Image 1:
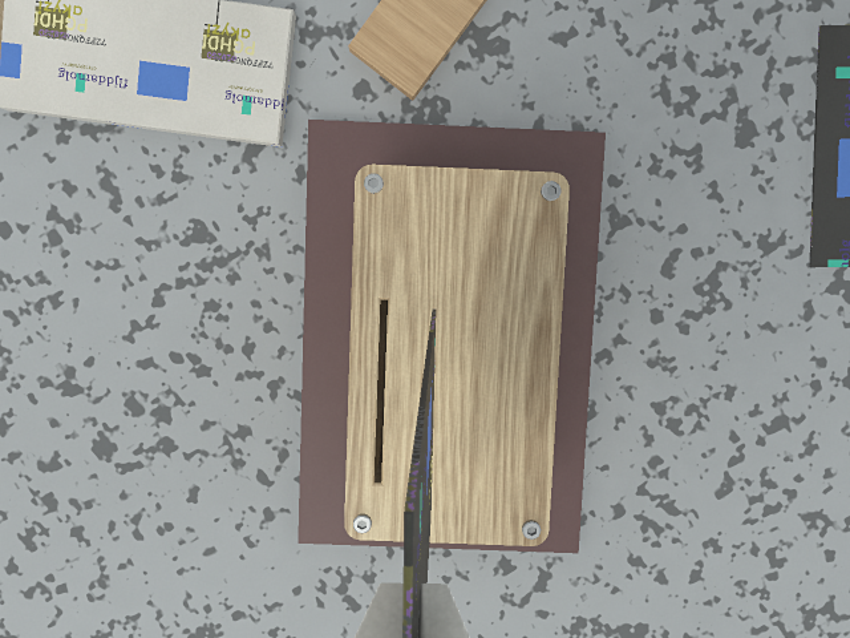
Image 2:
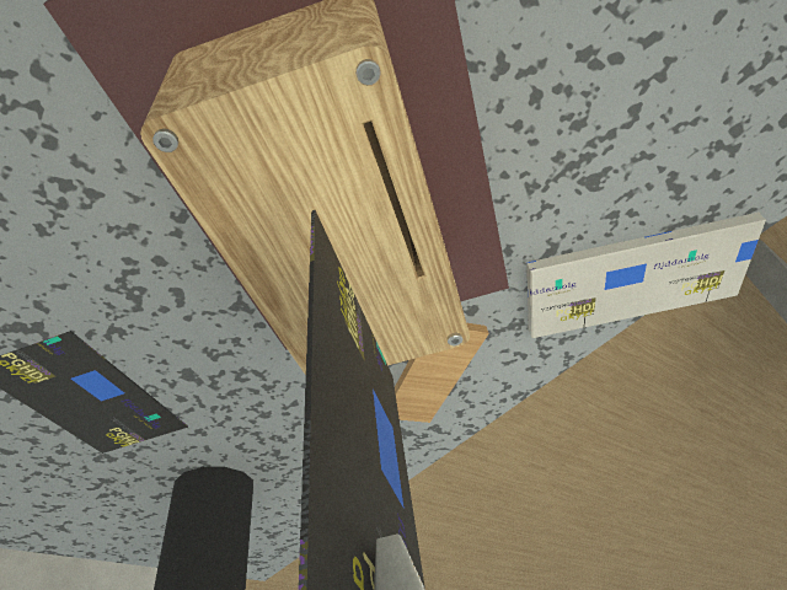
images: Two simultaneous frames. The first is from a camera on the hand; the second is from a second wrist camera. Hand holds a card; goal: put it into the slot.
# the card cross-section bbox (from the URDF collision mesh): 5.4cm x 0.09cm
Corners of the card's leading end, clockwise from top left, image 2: (313, 215), (317, 214), (391, 371), (387, 372)
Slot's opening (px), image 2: (397, 210)
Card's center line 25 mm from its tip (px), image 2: (363, 372)
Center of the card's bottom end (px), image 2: (356, 302)
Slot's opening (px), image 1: (380, 393)
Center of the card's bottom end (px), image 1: (431, 416)
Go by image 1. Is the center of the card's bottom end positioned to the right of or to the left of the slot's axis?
Right
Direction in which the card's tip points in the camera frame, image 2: [-0.11, -0.57, 0.81]
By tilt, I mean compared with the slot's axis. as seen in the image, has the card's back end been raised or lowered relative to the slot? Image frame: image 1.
it's been lowered.
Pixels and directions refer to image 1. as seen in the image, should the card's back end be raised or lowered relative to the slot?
it should be raised.
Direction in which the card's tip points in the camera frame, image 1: [0.04, -0.24, 0.97]
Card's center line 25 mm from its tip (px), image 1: (427, 464)
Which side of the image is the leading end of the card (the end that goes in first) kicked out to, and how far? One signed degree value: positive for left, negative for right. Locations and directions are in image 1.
-3°
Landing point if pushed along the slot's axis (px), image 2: (350, 228)
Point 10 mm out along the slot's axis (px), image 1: (378, 400)
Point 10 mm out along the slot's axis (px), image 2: (402, 232)
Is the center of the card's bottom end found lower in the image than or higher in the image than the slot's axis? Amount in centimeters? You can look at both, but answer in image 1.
0.0 cm
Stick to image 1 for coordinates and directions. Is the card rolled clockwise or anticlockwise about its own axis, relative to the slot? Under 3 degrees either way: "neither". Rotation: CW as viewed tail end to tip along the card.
neither
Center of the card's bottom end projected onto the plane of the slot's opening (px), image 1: (429, 391)
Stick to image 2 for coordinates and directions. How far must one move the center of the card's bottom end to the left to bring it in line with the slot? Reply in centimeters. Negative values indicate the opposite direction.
-1.4
